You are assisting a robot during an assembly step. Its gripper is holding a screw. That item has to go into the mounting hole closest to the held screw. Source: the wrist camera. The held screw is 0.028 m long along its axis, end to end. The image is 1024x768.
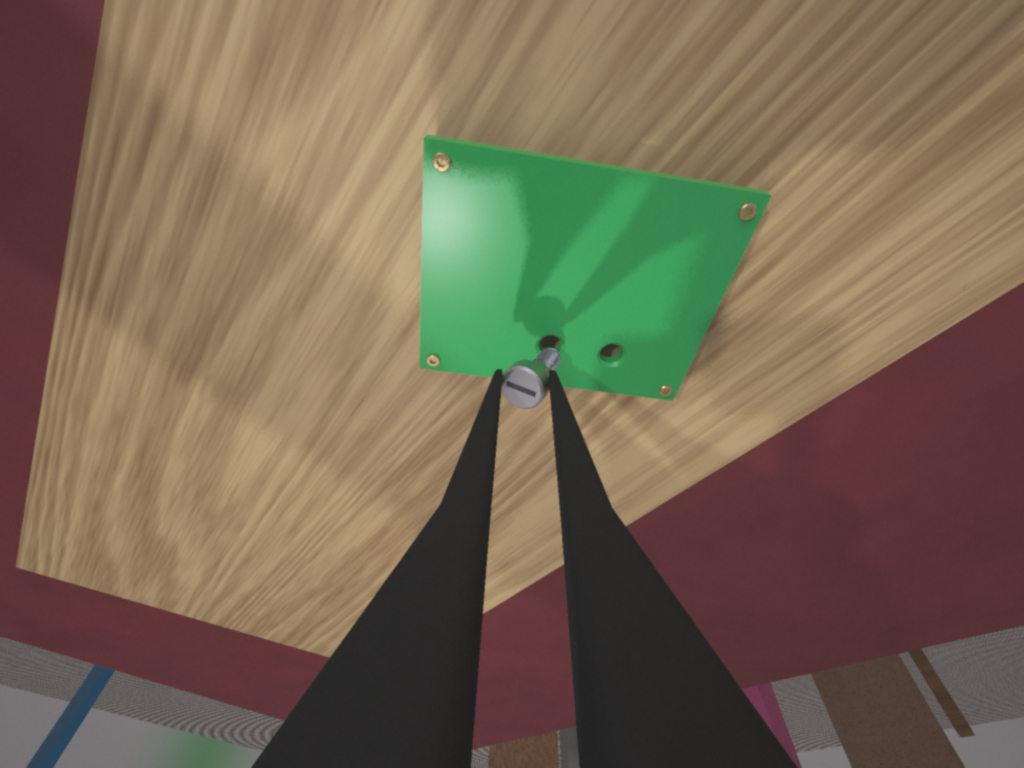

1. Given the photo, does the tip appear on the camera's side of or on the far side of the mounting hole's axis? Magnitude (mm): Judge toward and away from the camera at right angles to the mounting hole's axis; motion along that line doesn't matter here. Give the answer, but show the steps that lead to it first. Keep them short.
Tip at [551, 357], mounting hole at [550, 347]
Gap along the axis ≈ 7.4 mm
Pushed straight in, it lands at [550, 346]
Its miss has a component of 0.8 px towards the camera
Scale that way ≈ 2.18 px/mm
Offset = 0.8 / 2.18 = 0.4 mm
Final answer: Camera's side, 0.4 mm
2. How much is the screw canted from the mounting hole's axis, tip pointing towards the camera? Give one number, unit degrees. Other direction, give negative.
-14
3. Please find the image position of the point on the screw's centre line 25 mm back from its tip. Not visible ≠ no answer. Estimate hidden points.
[524, 385]
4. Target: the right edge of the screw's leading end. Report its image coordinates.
[561, 358]
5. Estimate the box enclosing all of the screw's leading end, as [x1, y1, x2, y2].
[541, 347, 561, 367]
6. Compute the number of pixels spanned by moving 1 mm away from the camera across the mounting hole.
2.2
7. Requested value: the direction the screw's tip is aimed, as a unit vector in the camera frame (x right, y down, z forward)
[0.41, -0.41, 0.81]
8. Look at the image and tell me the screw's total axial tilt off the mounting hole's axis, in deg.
26°
